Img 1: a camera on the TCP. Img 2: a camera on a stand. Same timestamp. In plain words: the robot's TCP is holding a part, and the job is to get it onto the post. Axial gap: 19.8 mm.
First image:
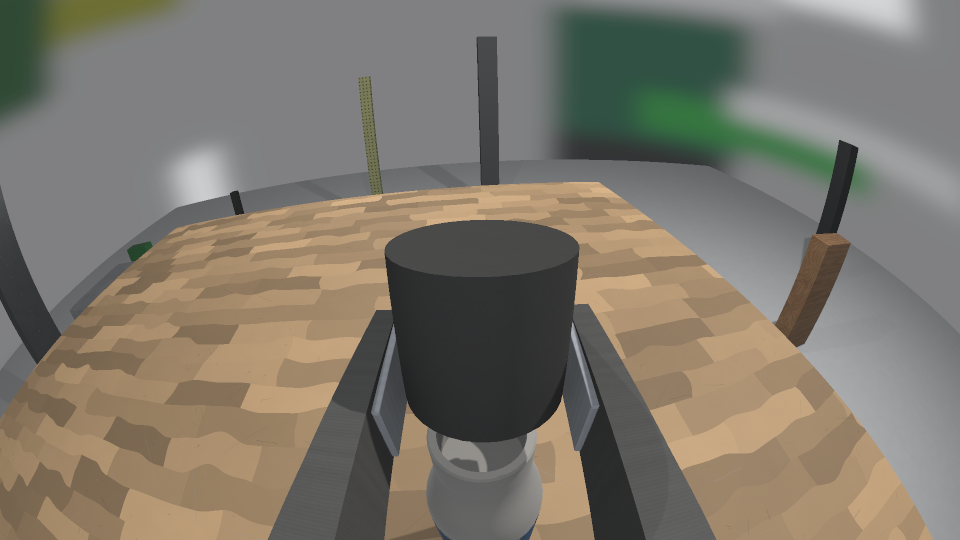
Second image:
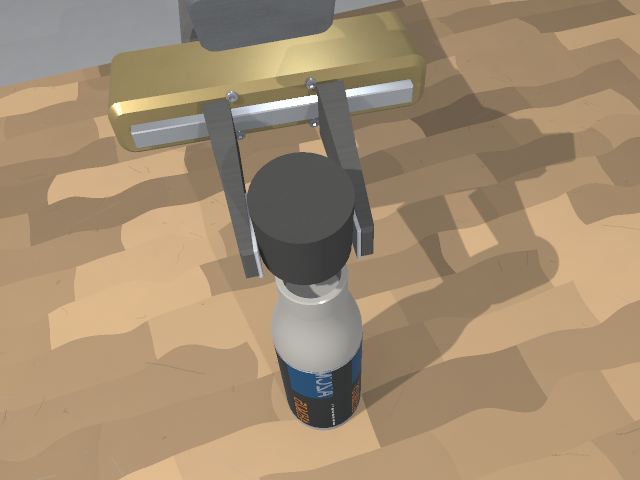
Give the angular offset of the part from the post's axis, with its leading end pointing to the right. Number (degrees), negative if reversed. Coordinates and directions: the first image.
-1

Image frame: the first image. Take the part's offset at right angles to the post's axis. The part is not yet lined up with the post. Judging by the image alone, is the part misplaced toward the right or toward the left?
Toward the right

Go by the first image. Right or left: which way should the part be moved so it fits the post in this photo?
left

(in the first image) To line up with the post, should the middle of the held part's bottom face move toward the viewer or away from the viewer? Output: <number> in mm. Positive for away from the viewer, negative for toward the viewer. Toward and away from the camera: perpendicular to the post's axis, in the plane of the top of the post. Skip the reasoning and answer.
0

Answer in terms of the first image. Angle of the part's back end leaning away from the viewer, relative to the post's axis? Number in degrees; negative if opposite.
10

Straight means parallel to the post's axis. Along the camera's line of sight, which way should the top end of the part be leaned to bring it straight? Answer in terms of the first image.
Toward the camera
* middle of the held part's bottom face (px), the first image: (484, 384)
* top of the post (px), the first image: (481, 432)
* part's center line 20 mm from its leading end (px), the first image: (482, 302)
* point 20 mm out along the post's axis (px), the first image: (479, 383)
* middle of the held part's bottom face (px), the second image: (305, 242)
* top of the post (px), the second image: (311, 272)
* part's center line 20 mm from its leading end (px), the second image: (302, 215)
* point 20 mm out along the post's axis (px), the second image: (308, 241)
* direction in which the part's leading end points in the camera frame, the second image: [0.02, 0.47, 0.88]
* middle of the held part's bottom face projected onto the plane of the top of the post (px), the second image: (308, 272)
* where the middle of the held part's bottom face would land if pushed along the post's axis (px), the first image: (485, 432)
